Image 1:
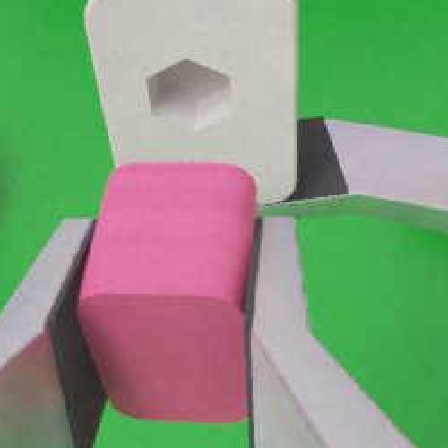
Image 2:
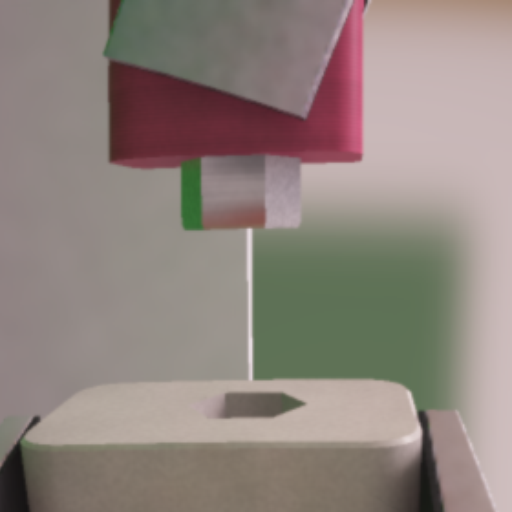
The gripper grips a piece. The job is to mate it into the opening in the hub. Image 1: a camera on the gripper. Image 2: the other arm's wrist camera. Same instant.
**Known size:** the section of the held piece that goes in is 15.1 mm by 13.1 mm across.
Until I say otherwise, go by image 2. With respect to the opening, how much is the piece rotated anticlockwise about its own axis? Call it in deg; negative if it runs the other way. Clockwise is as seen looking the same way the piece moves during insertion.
0.0
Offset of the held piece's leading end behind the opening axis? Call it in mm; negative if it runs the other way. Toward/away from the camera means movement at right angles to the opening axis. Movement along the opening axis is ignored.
-3.4
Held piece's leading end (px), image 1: [196, 194]
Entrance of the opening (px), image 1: [189, 96]
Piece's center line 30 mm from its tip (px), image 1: [170, 363]
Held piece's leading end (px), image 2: [240, 228]
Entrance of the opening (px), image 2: [247, 404]
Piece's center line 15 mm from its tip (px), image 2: [240, 111]
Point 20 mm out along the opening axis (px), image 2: [242, 256]
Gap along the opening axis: 23.8 mm
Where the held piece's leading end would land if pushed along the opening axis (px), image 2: [246, 410]
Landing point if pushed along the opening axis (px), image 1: [209, 94]
